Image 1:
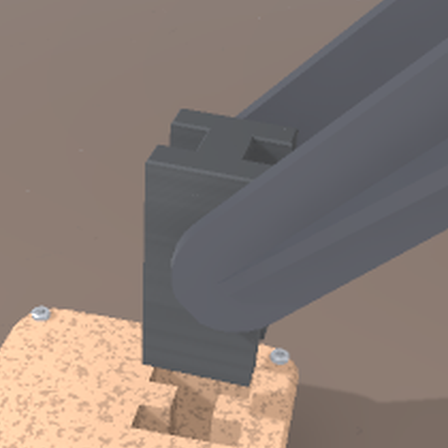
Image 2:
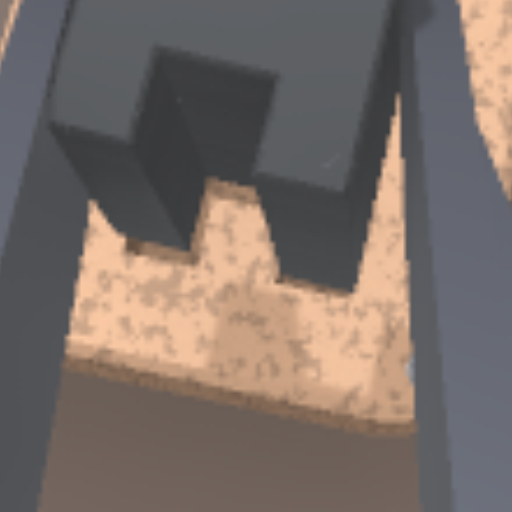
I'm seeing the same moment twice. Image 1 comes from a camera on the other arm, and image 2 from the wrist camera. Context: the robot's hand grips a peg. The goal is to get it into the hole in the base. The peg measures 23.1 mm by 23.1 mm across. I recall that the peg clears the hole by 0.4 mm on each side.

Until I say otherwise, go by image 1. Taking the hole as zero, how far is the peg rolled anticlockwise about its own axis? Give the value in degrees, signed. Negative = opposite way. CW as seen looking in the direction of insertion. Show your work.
Across its tip, its midline runs from x=159, y=333 to x=257, y=354
Matched to the hole, that would run from x=158, y=334 to x=257, y=352
So it's rolled about 2° clockwise
Answer: -2
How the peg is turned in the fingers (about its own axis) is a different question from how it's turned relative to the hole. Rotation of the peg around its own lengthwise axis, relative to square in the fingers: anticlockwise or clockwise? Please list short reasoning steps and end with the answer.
Across its tip, its midline runs from x=159, y=333 to x=257, y=354
Square in the fingers, that would run from x=157, y=340 to x=258, y=346
So it's rolled about 14° clockwise
Answer: clockwise
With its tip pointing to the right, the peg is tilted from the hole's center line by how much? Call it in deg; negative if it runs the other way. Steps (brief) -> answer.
Tip at x=207, y=343
30 mm back along its center line: x=218, y=224
If it were straight, that would be at x=218, y=222
The difference has a component of 0.6 px to the right
At about 5.16 px/mm, that's 0.6 / 5.16 = 0.1 mm
Its tail end leans asin(0.1 / 30) = 0° that way
Answer: 0
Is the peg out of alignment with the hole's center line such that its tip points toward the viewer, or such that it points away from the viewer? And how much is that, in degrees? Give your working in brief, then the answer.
If it were straight, the peg would be seen about 51° from end-on
It's seen about 51° from end-on
Its tail end leans 51 - 51 = 0°
Answer: 0°
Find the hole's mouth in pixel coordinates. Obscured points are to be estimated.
x=194, y=401
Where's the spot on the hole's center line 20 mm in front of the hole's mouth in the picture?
x=199, y=333
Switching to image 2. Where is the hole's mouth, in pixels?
x=260, y=158
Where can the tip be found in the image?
x=266, y=143
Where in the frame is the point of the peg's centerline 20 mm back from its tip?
x=253, y=93
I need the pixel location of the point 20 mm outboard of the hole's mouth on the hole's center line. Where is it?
x=252, y=113
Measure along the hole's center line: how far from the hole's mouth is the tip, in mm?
16.3 mm
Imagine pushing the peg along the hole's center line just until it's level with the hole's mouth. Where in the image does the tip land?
x=272, y=177
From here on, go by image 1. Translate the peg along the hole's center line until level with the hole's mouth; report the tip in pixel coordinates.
x=203, y=398
